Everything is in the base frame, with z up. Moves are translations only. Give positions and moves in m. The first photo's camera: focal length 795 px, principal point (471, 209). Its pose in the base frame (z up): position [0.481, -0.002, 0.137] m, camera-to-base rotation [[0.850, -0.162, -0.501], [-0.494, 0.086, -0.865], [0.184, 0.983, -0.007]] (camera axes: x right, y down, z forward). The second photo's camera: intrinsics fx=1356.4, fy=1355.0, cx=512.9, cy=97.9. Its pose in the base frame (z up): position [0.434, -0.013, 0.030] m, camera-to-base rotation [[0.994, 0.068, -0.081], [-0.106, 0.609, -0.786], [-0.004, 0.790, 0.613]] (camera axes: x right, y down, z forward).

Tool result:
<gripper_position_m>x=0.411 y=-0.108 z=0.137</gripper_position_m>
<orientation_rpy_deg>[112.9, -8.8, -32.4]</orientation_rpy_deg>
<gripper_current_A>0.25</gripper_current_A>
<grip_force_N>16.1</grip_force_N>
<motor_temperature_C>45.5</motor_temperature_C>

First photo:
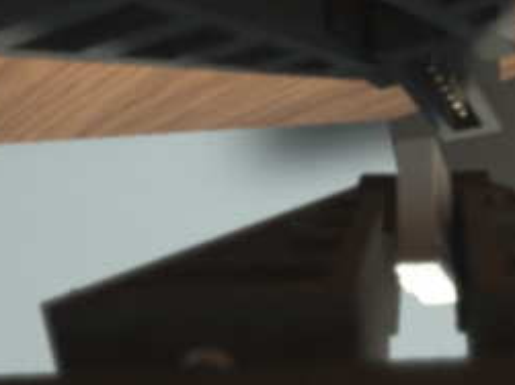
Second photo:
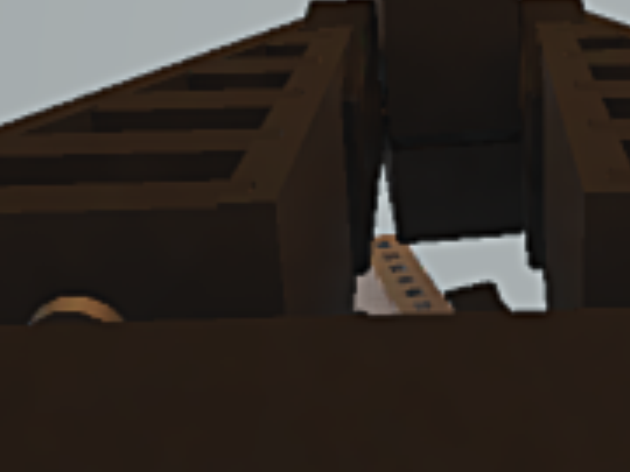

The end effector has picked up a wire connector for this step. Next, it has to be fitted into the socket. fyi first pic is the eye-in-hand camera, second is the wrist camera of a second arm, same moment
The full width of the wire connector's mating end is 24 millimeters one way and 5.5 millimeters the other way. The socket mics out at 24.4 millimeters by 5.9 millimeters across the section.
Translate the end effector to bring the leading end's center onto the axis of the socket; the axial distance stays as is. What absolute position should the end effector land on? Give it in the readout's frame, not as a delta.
x=0.416 y=-0.106 z=0.136
